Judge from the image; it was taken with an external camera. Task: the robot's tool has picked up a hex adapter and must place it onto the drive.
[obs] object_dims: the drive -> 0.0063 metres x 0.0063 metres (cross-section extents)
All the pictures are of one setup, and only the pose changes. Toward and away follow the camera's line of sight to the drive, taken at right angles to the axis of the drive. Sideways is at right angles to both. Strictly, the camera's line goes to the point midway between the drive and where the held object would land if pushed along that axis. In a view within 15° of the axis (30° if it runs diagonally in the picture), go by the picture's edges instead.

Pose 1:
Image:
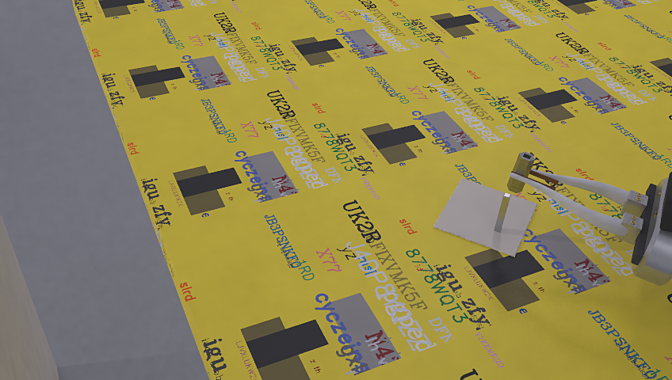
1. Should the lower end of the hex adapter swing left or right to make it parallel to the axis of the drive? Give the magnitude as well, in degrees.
right, 5°
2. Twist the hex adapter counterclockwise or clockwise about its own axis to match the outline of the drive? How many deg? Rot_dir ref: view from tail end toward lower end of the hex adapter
counterclockwise, 1°
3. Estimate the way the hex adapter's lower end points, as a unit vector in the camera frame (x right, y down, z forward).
[-0.16, 0.78, 0.60]

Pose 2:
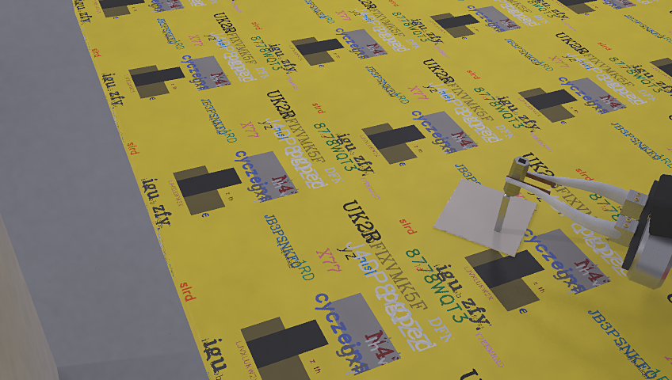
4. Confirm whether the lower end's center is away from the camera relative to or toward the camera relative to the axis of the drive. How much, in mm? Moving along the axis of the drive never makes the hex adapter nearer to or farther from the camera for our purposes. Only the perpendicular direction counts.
toward, 0.3 mm
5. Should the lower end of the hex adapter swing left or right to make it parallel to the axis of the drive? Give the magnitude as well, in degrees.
right, 4°
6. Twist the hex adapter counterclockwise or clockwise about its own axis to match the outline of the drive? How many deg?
clockwise, 1°
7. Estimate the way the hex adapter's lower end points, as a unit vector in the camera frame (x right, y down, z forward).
[-0.12, 0.75, 0.64]

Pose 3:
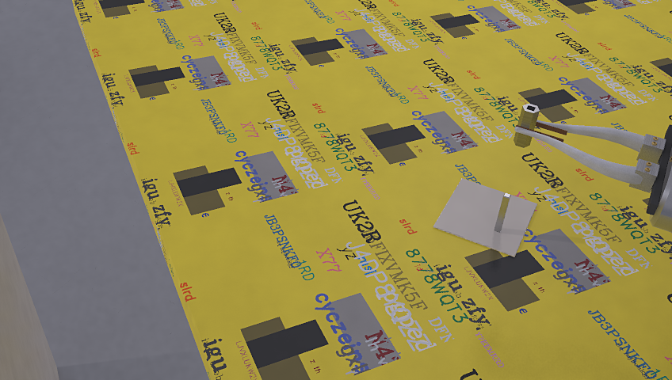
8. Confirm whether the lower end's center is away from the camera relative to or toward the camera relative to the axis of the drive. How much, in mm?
0.0 mm
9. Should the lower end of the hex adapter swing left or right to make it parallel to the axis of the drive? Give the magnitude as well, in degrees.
0°
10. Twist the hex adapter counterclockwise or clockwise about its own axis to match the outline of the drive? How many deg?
0°
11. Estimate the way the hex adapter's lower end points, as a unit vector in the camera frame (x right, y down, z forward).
[-0.05, 0.76, 0.65]

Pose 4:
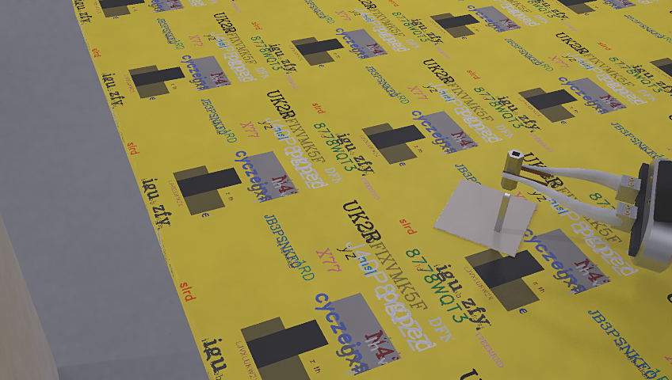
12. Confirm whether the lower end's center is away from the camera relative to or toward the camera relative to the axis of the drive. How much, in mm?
away, 2.1 mm
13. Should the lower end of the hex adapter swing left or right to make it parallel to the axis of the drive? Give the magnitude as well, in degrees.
left, 1°
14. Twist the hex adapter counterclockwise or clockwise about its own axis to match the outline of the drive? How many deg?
0°
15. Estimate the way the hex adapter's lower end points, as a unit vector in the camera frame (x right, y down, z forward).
[-0.04, 0.79, 0.62]

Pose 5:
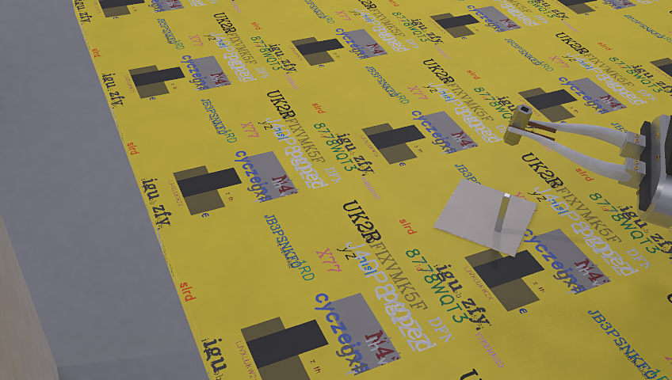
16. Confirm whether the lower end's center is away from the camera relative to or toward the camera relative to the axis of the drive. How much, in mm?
away, 16.1 mm
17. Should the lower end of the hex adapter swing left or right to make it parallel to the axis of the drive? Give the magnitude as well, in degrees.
right, 8°
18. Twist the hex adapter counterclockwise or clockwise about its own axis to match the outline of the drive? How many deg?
counterclockwise, 3°
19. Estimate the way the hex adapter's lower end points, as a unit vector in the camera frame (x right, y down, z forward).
[-0.17, 0.71, 0.69]

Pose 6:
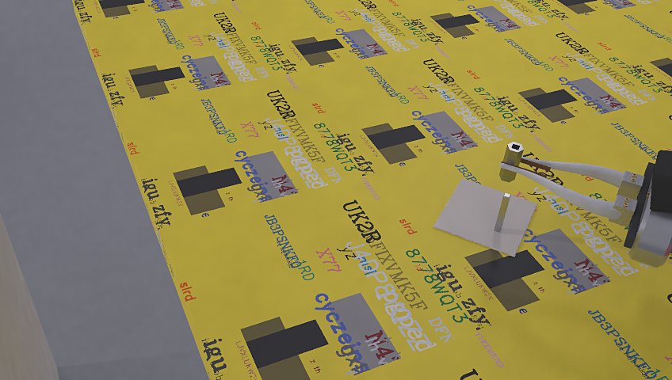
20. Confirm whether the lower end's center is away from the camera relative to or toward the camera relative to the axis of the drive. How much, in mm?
away, 0.7 mm
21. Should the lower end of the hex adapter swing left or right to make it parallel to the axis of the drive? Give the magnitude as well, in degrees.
right, 1°
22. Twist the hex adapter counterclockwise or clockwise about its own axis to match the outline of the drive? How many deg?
clockwise, 3°
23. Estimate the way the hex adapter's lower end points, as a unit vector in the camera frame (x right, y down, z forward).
[-0.04, 0.72, 0.69]

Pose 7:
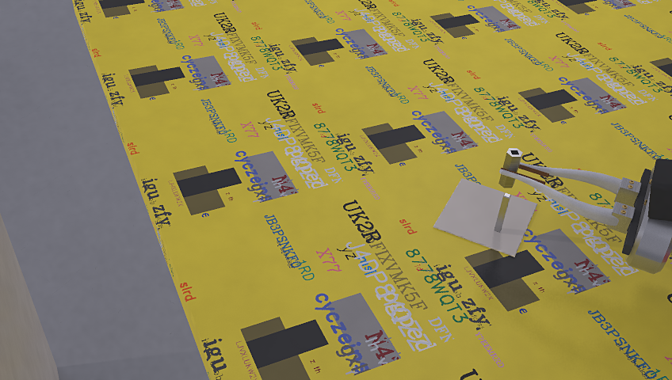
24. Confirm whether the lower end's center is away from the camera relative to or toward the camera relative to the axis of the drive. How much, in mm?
away, 2.6 mm
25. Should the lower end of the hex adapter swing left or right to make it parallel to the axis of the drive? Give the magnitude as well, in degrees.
0°
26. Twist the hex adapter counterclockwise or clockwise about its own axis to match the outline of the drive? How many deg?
clockwise, 30°
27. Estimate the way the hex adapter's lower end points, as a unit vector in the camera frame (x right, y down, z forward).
[-0.05, 0.76, 0.65]

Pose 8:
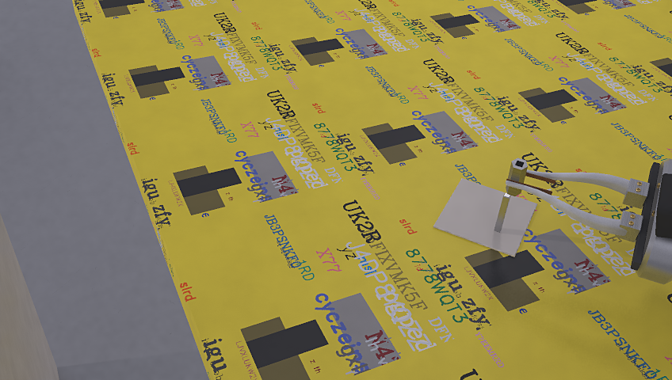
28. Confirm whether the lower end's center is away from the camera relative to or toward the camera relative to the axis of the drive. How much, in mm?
toward, 0.5 mm
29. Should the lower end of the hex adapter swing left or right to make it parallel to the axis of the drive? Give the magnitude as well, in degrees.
left, 2°
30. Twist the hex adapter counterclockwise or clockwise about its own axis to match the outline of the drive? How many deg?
0°
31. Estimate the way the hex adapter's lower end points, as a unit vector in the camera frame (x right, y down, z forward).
[0.04, 0.65, 0.76]
